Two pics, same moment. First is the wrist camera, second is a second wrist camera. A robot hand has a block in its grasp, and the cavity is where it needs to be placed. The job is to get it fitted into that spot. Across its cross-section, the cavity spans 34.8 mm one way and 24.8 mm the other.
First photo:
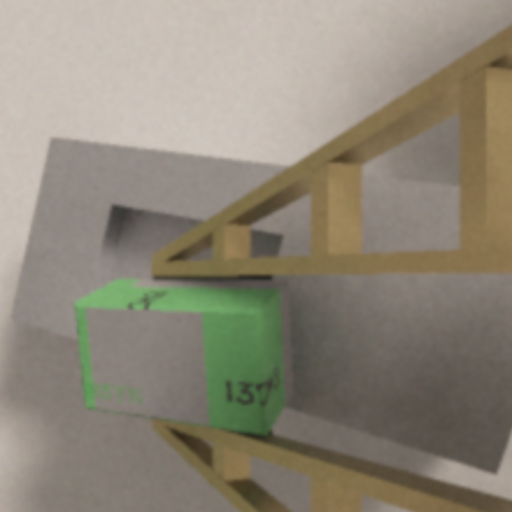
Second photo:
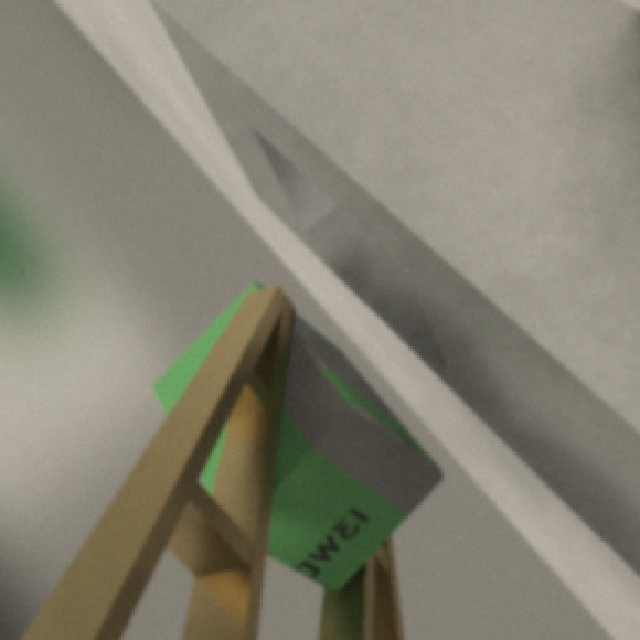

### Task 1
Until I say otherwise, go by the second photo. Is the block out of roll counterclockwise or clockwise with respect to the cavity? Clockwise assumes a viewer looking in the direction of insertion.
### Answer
counterclockwise
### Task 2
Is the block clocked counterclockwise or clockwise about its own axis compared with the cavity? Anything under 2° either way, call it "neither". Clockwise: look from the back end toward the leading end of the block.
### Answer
counterclockwise
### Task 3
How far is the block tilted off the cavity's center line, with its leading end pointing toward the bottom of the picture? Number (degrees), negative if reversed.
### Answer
-7
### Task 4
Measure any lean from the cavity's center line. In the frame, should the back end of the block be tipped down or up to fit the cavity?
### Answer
up
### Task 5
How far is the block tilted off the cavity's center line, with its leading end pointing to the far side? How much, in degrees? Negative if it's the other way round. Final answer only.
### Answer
-12
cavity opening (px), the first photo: [176, 275]
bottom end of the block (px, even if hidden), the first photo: [200, 331]
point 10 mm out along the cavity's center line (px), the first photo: [161, 275]
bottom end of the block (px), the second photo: [347, 373]
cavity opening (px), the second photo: [348, 248]
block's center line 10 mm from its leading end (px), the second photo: [294, 429]
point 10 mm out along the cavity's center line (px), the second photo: [290, 294]
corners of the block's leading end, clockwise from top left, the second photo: [260, 283], [341, 350], [442, 470], [356, 403]
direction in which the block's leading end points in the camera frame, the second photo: [0.69, -0.72, 0.06]
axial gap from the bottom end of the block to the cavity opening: 10 mm
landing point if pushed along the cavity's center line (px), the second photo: [407, 324]
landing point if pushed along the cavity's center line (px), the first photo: [213, 327]
